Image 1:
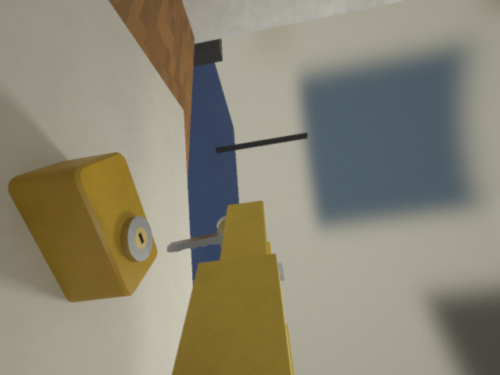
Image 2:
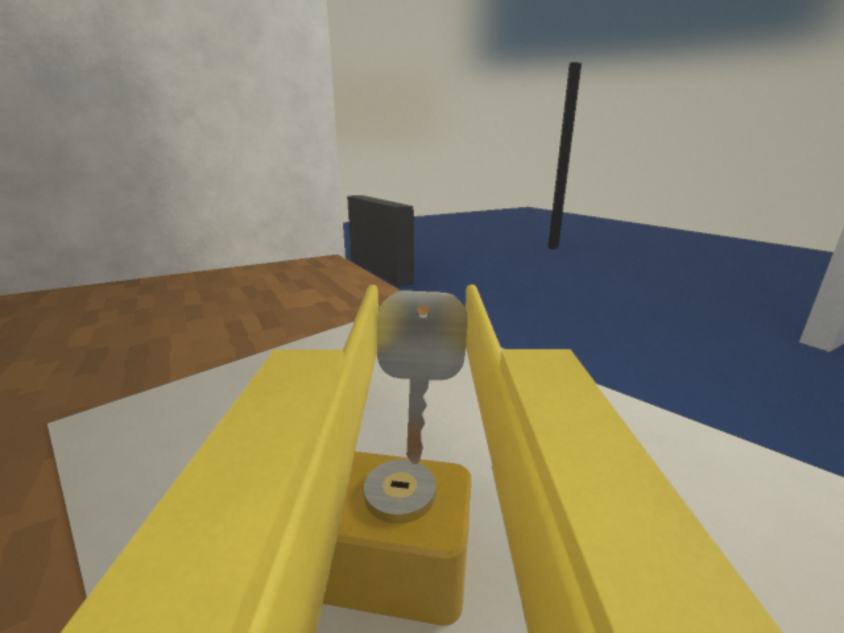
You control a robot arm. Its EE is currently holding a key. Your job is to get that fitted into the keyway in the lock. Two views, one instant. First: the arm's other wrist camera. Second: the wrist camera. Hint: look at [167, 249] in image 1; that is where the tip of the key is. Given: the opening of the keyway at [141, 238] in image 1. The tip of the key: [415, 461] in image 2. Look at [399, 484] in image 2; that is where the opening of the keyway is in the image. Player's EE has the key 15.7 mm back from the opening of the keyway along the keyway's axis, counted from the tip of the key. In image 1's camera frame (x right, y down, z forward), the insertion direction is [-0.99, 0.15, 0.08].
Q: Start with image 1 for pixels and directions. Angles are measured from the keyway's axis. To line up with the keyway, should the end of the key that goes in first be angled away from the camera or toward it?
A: away
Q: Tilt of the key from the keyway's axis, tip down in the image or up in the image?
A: Down
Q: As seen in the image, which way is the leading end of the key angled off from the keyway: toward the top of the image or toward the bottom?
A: bottom
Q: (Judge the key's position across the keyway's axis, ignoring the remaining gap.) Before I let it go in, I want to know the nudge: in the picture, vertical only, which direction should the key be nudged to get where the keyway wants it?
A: Up
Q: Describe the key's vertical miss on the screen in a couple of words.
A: Too far down
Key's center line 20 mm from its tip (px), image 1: [202, 242]
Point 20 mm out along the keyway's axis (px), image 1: [173, 233]
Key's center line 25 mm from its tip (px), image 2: [419, 392]
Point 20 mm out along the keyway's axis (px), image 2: [398, 440]
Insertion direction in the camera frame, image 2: [0.00, 0.93, 0.37]
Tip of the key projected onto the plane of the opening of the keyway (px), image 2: [415, 497]
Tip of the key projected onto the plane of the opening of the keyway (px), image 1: [141, 252]
